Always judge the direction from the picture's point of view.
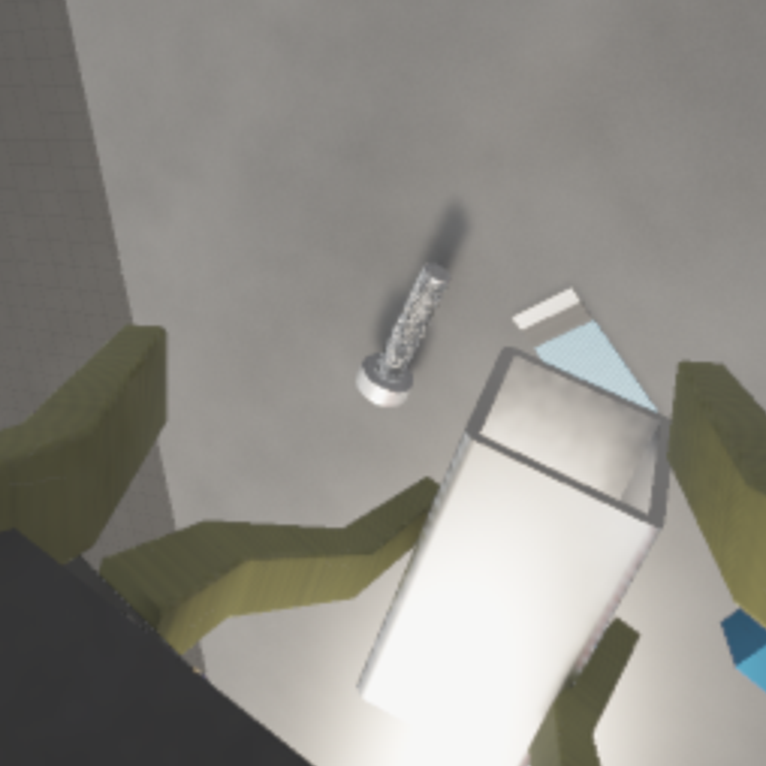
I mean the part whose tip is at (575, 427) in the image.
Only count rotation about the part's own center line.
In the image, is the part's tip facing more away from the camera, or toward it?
toward

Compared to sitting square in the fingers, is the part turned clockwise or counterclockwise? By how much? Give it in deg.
17° counterclockwise
